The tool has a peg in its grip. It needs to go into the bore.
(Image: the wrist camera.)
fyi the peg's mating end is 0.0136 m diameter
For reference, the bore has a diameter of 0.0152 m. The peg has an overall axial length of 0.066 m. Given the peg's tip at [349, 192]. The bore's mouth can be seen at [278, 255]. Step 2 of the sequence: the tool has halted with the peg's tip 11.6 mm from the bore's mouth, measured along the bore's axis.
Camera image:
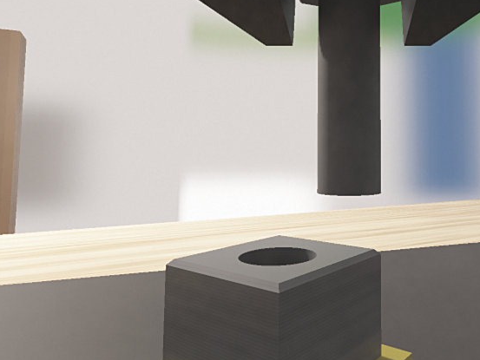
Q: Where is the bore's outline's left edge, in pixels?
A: [238, 256]
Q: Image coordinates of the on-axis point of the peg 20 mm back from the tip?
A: [349, 98]
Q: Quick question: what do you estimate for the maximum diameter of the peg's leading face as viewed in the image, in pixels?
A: 64
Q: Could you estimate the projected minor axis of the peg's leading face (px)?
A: 6
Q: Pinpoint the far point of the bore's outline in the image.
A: [281, 247]
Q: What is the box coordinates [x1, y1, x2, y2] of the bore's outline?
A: [238, 247, 316, 265]
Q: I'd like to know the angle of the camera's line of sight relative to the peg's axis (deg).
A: 85
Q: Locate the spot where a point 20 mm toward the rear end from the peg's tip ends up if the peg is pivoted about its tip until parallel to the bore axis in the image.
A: [349, 98]
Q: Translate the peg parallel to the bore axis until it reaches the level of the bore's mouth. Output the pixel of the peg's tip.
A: [349, 248]
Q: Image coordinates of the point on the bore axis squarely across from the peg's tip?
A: [278, 195]
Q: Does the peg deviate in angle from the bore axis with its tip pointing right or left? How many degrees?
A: 0°
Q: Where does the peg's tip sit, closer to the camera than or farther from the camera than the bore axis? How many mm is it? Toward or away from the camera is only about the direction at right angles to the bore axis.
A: 4.9 mm farther
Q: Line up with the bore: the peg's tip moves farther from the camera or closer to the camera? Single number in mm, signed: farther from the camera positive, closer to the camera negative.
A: -4.9
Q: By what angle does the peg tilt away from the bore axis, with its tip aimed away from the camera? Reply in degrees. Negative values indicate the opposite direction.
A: 0
